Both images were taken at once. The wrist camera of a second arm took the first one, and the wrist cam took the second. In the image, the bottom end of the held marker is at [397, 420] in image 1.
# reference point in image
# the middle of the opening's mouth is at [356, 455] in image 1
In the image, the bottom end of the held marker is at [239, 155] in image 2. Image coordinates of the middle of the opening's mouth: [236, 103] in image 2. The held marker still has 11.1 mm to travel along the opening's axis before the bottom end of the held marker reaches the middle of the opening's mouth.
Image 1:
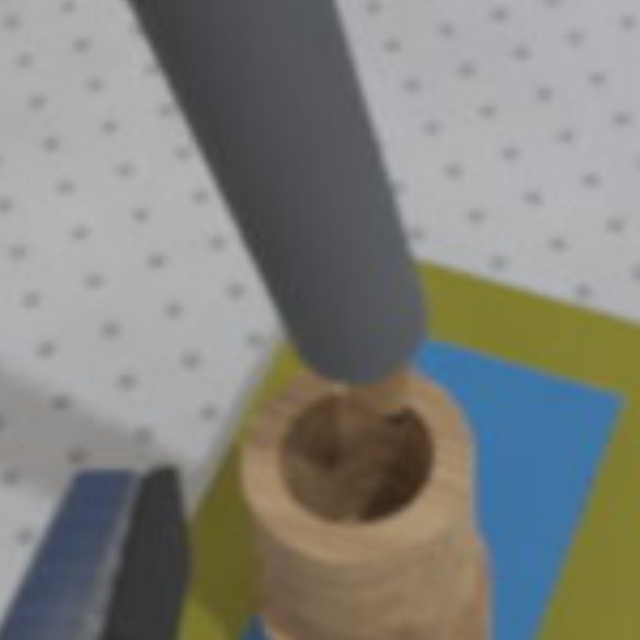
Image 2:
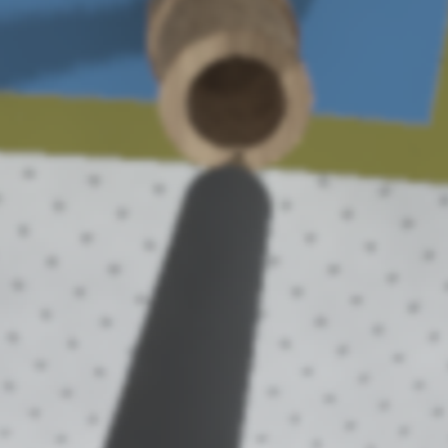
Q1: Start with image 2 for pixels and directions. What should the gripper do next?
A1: Tilt the held marker's rear end 7 deg right and 6 deg farther from the camera, pivoting on its leading end. Move the held marker 0.57 cm closer to the camera. Then slide it straight in.
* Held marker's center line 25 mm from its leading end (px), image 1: [359, 322]
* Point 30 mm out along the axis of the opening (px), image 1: [337, 315]
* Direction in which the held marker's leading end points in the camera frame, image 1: [0.12, 0.44, 0.89]
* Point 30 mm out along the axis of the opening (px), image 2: [249, 168]
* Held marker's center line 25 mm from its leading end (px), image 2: [227, 206]
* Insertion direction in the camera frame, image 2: [0.01, -0.58, 0.82]
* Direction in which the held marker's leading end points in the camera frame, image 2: [0.15, -0.51, 0.85]
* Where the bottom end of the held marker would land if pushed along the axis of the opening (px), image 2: [234, 132]
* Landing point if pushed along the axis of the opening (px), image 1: [401, 467]
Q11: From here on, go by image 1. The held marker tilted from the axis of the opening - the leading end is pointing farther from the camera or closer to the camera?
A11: Farther
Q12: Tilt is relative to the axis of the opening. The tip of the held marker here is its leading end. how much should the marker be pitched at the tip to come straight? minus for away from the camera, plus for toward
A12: +6°
